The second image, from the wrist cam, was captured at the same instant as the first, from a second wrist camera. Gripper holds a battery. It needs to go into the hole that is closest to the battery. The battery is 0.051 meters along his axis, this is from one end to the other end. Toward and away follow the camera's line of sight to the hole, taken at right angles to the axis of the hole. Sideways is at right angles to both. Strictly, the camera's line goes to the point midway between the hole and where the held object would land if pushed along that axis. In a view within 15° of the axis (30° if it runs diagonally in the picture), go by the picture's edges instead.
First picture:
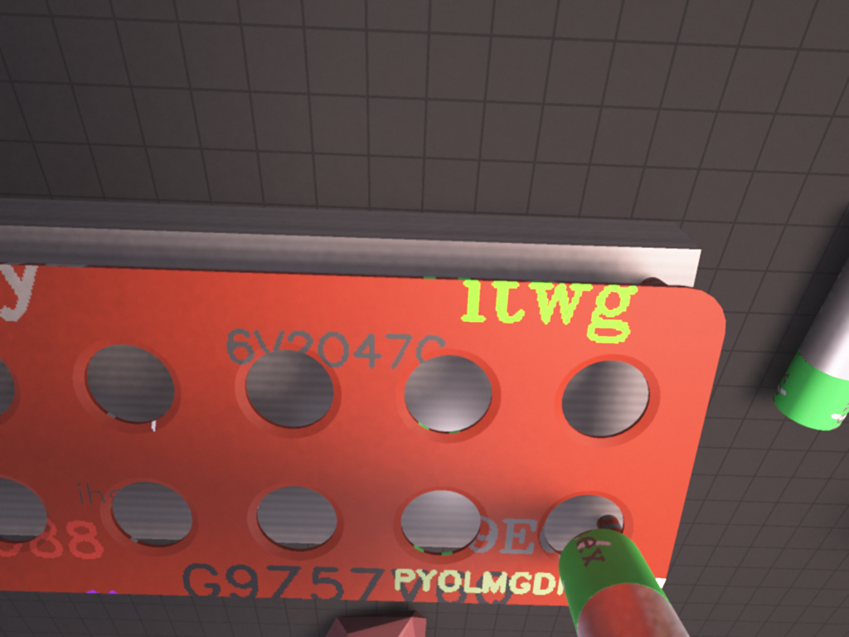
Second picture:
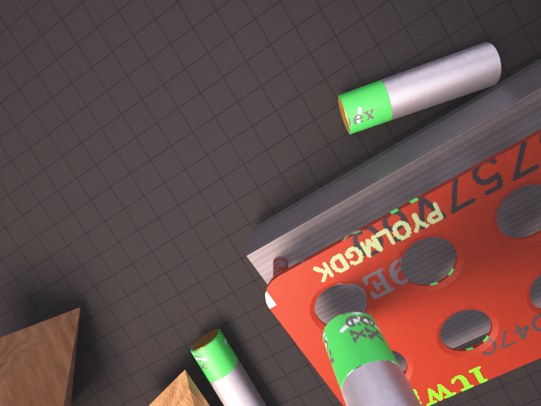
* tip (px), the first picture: [599, 565]
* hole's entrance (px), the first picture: [585, 530]
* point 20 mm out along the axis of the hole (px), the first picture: [622, 623]
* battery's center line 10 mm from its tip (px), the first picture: [617, 605]
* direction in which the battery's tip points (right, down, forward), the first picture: [0.06, -0.15, 0.99]
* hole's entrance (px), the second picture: [341, 308]
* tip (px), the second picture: [348, 330]
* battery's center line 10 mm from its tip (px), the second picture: [363, 363]
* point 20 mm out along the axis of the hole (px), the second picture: [358, 363]
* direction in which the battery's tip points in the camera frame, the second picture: [-0.15, -0.45, 0.88]
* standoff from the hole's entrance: 9 mm
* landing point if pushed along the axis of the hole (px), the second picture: [341, 309]
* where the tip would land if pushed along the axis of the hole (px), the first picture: [585, 529]

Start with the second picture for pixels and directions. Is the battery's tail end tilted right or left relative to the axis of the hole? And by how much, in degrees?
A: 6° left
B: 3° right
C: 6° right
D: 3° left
C

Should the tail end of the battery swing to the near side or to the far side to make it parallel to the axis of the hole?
near side

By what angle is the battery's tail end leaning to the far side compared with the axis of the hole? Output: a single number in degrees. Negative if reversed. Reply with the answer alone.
10

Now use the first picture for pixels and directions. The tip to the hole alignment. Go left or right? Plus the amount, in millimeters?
0 mm
